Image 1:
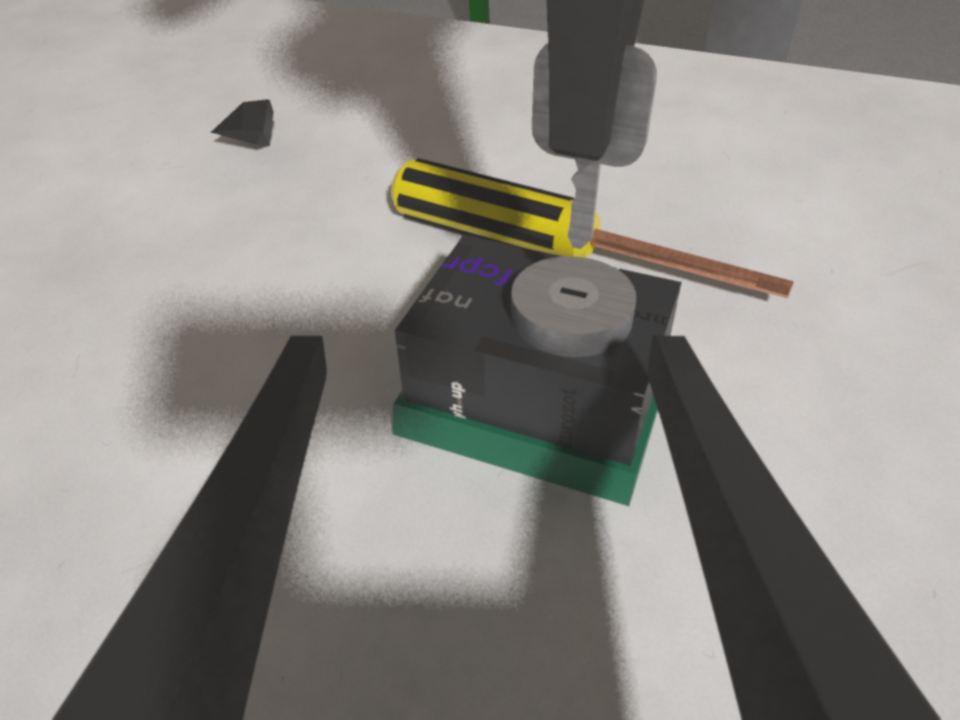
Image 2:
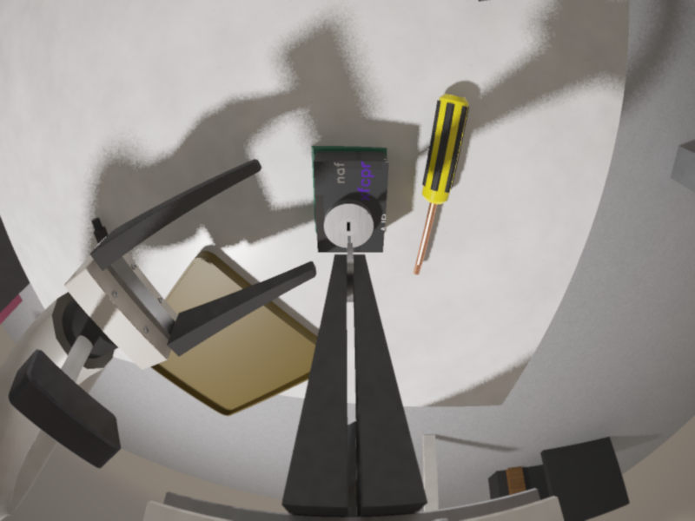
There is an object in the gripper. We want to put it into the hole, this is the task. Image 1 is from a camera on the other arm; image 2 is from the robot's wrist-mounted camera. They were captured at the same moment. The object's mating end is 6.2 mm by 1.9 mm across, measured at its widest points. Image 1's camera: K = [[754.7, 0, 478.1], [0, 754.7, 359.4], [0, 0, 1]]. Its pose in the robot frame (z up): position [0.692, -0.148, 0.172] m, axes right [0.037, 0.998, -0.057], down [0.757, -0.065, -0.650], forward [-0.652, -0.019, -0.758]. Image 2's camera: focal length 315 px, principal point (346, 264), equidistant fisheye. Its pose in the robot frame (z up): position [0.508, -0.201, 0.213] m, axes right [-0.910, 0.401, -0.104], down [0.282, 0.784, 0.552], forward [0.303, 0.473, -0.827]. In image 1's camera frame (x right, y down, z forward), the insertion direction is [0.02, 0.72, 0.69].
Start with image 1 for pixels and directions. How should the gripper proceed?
It's lined up and straight, so slide it straight in.
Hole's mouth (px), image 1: (573, 292)
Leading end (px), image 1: (577, 246)
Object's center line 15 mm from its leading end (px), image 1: (583, 190)
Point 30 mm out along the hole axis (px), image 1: (583, 185)
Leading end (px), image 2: (349, 237)
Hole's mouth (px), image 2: (348, 226)
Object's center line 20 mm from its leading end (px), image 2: (349, 255)
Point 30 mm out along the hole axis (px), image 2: (349, 251)
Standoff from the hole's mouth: 14 mm
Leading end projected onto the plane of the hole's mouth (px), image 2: (348, 226)
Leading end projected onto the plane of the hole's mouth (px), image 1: (573, 292)

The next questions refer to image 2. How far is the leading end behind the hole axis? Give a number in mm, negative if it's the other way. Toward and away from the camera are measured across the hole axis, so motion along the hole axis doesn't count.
0
